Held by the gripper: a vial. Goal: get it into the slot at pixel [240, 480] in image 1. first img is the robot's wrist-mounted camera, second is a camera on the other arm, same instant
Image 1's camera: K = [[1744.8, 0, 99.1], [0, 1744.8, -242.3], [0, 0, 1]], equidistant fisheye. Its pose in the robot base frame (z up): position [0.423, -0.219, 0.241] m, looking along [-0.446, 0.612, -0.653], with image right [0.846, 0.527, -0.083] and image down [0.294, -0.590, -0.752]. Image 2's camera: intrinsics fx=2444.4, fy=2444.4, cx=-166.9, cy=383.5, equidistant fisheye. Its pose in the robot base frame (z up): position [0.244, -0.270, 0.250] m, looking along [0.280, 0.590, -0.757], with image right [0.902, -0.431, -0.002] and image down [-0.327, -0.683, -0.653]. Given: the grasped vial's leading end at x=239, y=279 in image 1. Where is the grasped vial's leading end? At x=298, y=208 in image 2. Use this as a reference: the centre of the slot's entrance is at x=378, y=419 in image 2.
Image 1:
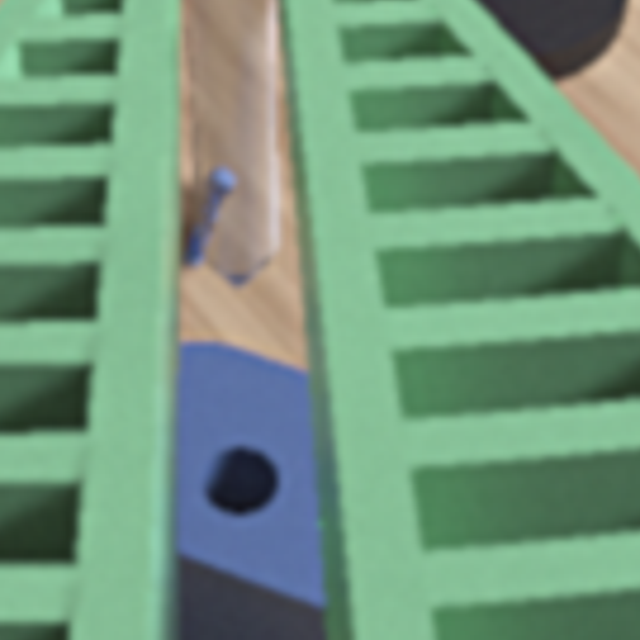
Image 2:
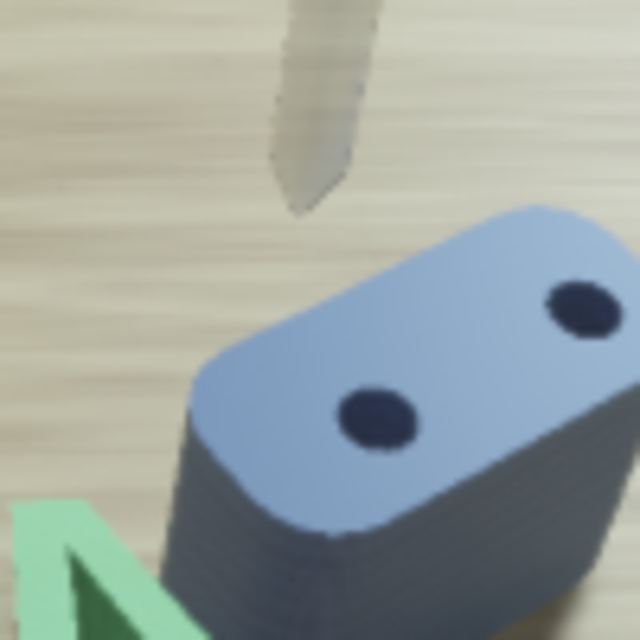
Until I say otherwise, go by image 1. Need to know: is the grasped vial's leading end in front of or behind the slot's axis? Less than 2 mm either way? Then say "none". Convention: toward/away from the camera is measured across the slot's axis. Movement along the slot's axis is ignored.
behind

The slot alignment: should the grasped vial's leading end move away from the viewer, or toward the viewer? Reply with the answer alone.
toward
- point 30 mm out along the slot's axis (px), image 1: x=235, y=365
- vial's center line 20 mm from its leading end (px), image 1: x=235, y=181
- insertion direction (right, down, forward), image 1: [0.08, 0.75, 0.65]
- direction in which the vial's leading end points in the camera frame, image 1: [0.08, 0.75, 0.65]
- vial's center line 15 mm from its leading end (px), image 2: x=318, y=105
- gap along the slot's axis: 24.7 mm
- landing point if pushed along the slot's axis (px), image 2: x=269, y=361
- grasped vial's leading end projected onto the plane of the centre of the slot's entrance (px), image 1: x=243, y=380
